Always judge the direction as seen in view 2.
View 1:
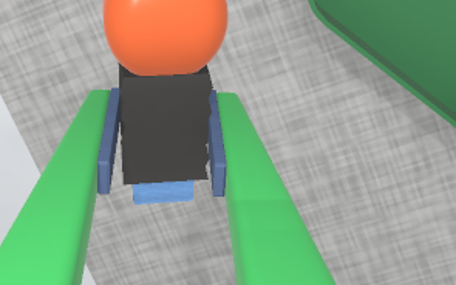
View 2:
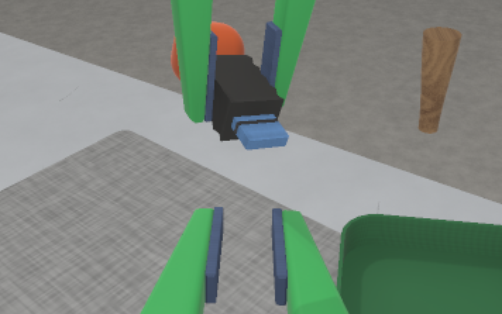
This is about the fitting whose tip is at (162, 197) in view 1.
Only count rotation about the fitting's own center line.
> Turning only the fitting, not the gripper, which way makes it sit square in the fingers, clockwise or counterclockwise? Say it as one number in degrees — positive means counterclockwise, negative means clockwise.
+6
